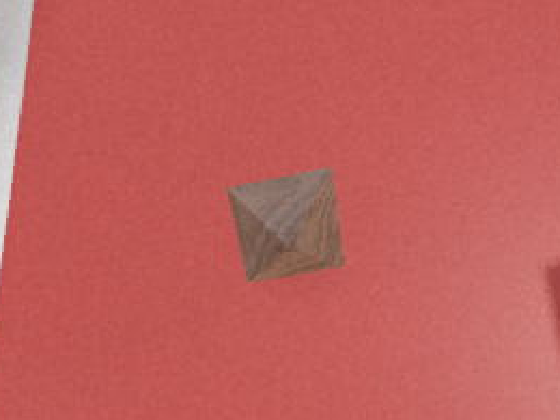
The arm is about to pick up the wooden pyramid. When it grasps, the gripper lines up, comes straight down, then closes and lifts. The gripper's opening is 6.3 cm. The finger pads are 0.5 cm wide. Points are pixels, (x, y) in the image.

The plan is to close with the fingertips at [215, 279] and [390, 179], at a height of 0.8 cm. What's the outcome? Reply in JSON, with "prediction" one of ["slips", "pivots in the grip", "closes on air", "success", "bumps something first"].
{"prediction": "slips"}
